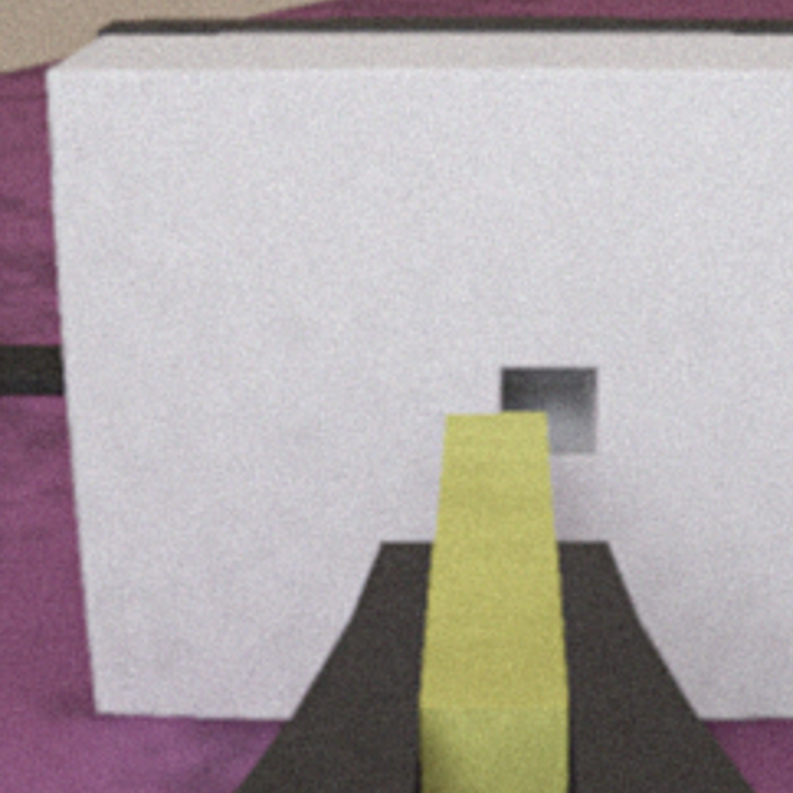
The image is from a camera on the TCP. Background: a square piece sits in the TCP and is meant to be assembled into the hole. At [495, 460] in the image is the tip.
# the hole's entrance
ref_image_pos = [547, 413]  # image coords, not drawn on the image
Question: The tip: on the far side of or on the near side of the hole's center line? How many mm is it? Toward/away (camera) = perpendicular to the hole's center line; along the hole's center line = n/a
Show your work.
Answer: Tip at [495, 460], hole at [547, 413]
Gap along the axis ≈ 11.9 mm
Pushed straight in, it lands at [495, 409]
Its miss has a component of 6.0 px to the near side
Scale that way ≈ 10.58 px/mm
Offset = 6.0 / 10.58 = 0.6 mm
Answer: near side, 0.6 mm
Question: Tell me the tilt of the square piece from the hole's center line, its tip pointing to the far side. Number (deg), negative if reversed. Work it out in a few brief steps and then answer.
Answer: If it were straight, the square piece would be seen about 22° from end-on
It's seen about 22° from end-on
Its rear end leans 22 - 22 = 0°
Answer: 0
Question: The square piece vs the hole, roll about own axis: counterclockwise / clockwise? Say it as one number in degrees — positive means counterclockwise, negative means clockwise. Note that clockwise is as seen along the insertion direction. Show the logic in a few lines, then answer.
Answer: Across its tip, its midline runs from [445, 459] to [545, 460]
Matched to the hole, that would run from [445, 459] to [545, 460]
So it's rolled about 0°
Answer: 0
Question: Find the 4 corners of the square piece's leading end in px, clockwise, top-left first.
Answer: [445, 413], [545, 413], [545, 505], [445, 505]
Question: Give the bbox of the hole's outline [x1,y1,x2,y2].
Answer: [499, 368, 596, 457]
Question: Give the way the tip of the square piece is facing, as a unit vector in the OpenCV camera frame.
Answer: [0.00, -0.22, 0.98]
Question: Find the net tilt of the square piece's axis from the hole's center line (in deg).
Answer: 0 degrees
